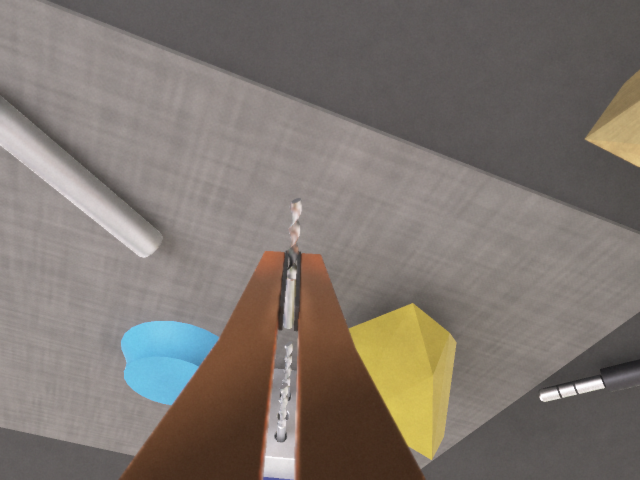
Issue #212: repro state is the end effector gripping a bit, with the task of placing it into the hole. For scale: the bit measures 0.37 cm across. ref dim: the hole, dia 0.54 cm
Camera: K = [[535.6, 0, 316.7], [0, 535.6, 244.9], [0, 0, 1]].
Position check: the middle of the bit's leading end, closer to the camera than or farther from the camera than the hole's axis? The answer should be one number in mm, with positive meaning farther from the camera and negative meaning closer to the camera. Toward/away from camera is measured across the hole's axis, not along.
-0.6
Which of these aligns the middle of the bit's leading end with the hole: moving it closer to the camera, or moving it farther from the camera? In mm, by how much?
Farther, 0.6 mm
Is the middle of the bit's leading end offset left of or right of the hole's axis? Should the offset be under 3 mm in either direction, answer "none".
none
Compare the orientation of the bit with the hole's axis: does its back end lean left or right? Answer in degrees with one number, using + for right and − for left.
0
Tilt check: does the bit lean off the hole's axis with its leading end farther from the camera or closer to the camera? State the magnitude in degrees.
Closer, 3 degrees
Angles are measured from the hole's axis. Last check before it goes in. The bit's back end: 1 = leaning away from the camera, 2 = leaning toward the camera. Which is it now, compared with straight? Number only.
1
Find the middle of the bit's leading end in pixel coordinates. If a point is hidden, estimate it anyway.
(288, 325)
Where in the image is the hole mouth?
(283, 415)
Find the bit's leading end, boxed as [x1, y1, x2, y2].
[283, 321, 293, 329]
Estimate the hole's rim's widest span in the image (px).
12 px
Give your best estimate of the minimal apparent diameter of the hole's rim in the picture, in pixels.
11 px
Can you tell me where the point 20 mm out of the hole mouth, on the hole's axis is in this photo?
(284, 393)
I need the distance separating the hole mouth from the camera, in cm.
26.1 cm
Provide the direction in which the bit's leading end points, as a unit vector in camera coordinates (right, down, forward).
[-0.08, 0.74, 0.67]
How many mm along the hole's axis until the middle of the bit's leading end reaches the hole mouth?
70.9 mm
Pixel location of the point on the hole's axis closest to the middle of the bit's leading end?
(289, 324)
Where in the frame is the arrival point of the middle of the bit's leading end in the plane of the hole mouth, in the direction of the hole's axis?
(282, 416)
